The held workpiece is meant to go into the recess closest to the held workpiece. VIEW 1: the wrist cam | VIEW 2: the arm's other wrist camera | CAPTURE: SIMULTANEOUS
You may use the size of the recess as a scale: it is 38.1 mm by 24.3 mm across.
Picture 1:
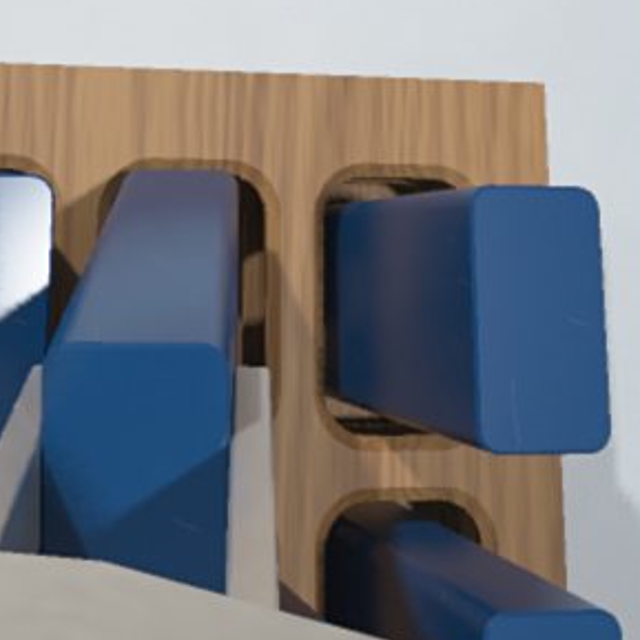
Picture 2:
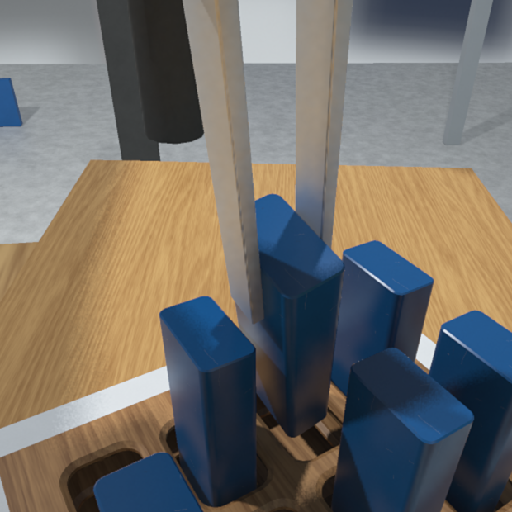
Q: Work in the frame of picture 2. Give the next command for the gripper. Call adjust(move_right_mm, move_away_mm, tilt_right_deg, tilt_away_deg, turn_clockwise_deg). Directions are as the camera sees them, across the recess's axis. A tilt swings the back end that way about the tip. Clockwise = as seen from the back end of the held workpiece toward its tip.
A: adjust(4.5, -1.7, 1, 18, 2)
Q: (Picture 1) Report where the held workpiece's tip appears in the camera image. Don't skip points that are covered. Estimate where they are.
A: (179,274)
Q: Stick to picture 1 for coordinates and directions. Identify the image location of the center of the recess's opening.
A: (188,302)
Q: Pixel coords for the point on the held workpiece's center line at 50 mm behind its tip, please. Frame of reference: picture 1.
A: (158,391)
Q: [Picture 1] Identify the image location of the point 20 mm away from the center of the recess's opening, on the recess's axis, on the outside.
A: (213,306)
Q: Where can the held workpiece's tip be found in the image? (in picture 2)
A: (286,394)
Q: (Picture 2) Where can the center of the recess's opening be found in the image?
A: (297,412)
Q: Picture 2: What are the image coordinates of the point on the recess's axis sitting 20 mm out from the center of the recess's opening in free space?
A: (299,373)
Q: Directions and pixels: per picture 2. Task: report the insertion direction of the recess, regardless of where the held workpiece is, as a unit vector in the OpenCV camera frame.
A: [-0.04, 0.79, 0.61]
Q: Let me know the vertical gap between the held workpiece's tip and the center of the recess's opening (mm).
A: 7.1 mm
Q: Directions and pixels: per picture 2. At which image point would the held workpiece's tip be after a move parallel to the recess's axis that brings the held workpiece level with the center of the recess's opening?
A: (285,408)
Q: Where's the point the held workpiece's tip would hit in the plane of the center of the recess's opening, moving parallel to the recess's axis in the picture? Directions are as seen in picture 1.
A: (171,274)
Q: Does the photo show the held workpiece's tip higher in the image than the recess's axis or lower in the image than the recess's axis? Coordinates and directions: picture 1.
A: higher
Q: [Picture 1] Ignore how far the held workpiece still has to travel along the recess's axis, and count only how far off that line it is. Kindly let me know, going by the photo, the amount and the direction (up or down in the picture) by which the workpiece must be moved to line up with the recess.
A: Down, 4.0 mm
